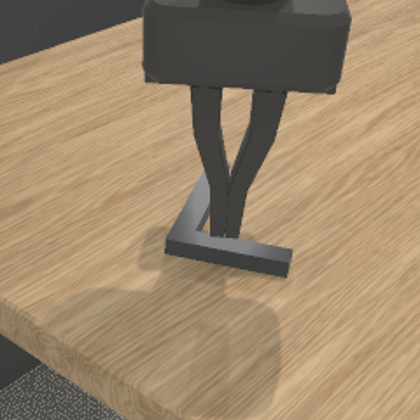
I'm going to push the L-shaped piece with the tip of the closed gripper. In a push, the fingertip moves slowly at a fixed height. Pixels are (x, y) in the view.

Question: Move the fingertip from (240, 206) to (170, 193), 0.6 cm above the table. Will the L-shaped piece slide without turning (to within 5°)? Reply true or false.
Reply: false

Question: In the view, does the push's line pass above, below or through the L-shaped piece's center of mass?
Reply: Above it

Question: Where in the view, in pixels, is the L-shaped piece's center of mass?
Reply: (213, 221)
